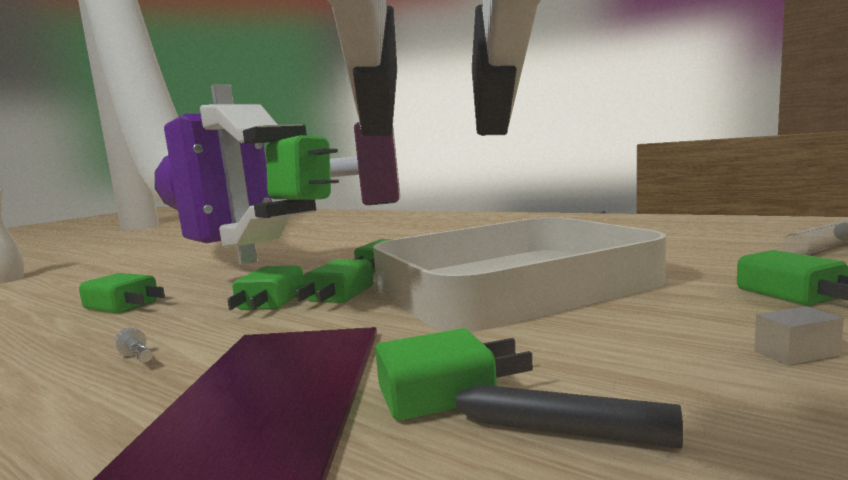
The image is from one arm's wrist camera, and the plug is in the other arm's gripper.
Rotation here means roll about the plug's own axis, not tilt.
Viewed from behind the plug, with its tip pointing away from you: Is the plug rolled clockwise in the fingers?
No
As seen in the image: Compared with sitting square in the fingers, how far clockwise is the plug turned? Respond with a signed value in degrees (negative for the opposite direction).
5.9
